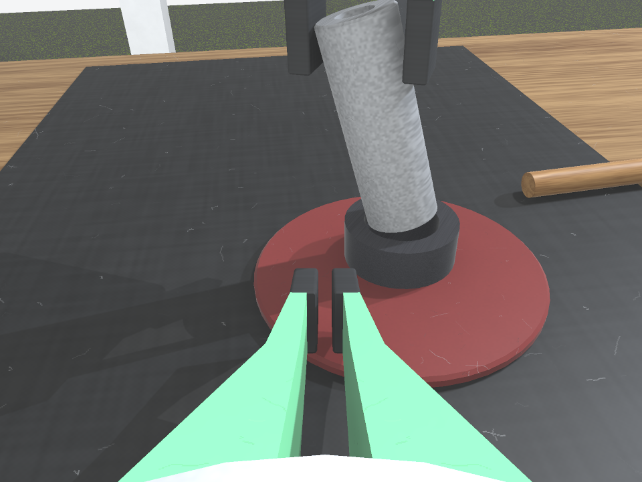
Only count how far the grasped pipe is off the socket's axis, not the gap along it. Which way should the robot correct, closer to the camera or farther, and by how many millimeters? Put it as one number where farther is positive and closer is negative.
+0.9 mm

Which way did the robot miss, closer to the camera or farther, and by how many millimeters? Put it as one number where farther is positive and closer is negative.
-0.9 mm

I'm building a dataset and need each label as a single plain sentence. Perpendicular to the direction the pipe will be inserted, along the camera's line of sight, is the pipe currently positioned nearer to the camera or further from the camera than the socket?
It is positioned nearer to the camera.

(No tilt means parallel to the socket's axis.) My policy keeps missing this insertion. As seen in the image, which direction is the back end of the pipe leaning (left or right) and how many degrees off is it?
Left, 15 degrees

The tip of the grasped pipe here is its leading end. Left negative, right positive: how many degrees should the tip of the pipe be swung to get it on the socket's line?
-15°
